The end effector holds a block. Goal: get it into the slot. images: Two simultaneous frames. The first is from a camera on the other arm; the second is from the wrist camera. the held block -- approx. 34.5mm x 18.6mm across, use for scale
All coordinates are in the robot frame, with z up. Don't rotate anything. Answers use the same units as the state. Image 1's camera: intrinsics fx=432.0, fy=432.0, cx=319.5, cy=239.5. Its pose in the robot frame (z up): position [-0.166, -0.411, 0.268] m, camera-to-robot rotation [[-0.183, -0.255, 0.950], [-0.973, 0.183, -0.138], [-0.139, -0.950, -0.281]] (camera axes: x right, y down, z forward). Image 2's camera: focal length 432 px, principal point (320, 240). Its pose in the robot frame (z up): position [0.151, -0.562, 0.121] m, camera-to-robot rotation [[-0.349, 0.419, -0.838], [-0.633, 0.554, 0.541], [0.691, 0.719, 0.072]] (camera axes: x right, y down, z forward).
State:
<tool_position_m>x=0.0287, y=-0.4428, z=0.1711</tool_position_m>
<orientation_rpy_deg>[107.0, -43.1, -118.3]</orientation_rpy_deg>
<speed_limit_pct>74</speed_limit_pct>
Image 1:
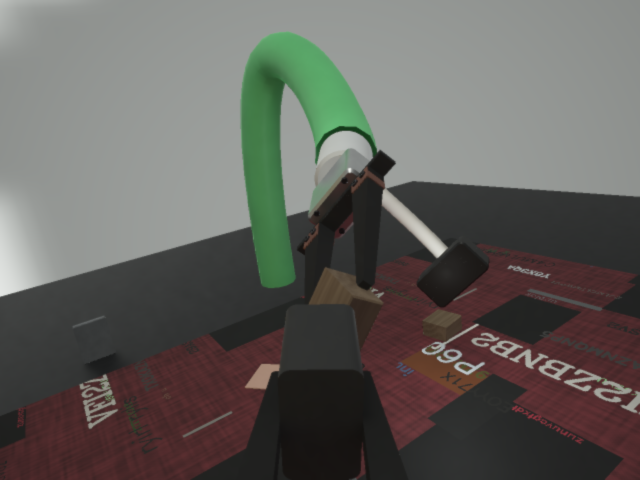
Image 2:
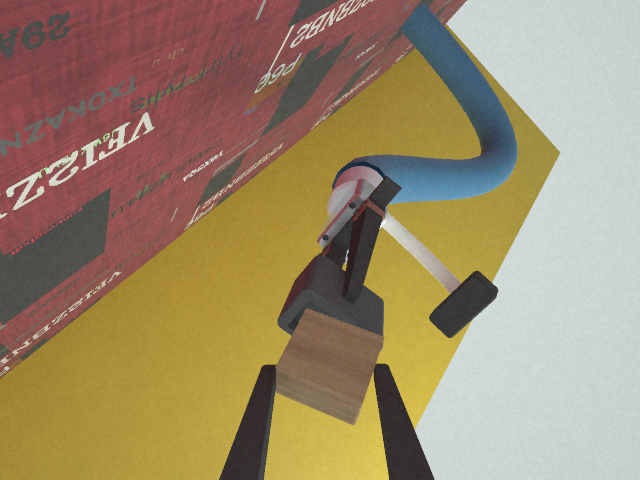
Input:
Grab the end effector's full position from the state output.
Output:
x=0.0287, y=-0.4428, z=0.1711
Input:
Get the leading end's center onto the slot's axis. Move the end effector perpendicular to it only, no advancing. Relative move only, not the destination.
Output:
x=0.0027, y=0.0150, z=0.0027
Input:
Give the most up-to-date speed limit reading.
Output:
74%
